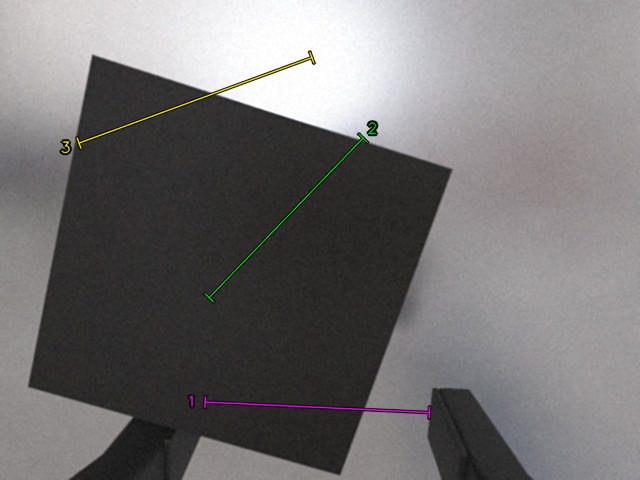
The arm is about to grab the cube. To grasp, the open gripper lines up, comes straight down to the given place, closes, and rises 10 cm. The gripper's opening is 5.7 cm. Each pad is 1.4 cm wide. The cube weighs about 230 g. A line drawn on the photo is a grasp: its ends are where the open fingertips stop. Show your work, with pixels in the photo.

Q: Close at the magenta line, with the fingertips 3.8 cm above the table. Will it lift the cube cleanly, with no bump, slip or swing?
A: Open fingertips: (205, 402) and (429, 412)
Way in: clear.
The fingers overlap it by 2.5 cm from their tips.
They meet a corner or a slope.
That's too steep for friction to hold.
Answer: No
